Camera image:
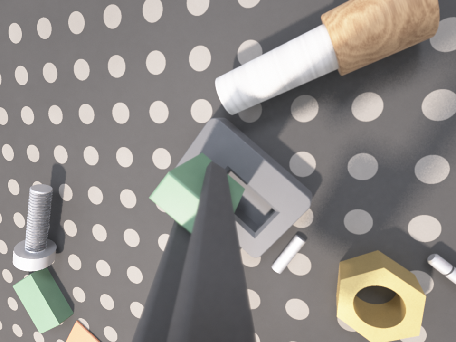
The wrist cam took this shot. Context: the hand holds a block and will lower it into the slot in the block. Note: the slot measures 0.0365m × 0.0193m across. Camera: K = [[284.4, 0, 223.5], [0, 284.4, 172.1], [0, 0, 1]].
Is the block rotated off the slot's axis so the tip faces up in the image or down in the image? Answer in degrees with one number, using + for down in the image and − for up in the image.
-1
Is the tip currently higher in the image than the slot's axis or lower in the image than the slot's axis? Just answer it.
higher
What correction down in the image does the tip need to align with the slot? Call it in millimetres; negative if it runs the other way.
+14
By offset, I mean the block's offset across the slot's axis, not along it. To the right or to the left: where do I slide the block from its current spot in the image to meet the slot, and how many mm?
To the right, 14 mm
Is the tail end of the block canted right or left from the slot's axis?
right
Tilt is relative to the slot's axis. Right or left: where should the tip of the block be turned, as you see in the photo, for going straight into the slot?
right
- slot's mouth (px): (241, 202)
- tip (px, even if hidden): (216, 179)
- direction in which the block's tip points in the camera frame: [0.20, -0.22, 0.96]
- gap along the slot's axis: 5 mm
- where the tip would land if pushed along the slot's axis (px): (219, 178)
